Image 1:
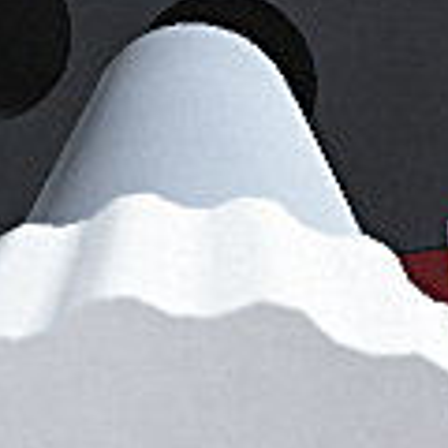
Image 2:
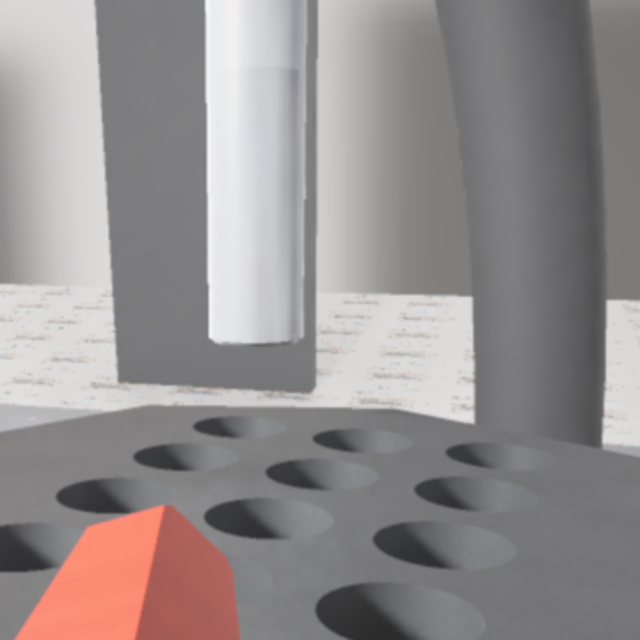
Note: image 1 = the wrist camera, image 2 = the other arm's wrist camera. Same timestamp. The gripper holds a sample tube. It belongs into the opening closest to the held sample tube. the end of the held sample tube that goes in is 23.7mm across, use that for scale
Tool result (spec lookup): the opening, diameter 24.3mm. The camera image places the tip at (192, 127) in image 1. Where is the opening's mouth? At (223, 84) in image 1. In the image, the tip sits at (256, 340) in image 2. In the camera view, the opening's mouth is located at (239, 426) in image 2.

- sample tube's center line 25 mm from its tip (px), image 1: (192, 170)
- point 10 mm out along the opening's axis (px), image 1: (224, 95)
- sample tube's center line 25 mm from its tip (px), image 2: (256, 240)
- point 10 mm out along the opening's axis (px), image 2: (239, 388)
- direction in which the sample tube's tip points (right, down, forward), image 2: [0.01, 0.97, 0.23]
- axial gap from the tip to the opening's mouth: 22 mm
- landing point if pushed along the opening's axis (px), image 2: (254, 425)
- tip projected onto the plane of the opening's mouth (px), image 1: (196, 100)
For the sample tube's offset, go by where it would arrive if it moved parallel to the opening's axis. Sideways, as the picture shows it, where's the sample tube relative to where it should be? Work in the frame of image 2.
Too far right
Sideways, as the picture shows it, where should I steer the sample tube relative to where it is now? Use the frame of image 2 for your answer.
Further left
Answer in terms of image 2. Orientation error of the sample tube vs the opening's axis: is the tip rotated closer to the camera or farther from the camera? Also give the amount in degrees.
0 deg
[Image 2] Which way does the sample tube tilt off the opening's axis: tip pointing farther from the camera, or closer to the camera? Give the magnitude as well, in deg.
0 deg
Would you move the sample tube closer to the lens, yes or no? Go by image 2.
Yes
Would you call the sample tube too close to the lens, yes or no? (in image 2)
No
